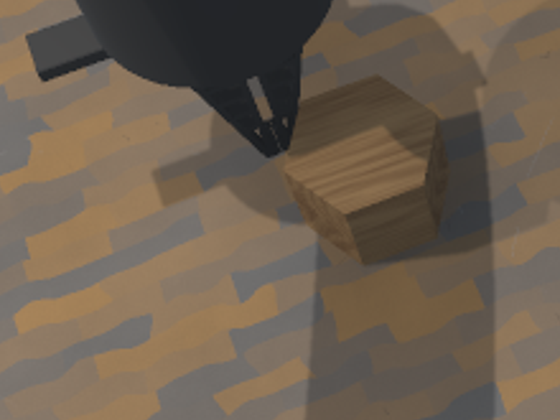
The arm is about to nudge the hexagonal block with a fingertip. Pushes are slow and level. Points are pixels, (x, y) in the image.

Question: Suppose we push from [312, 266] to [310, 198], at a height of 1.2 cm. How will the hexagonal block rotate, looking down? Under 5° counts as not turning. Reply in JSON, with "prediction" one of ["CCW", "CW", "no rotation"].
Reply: {"prediction": "CW"}
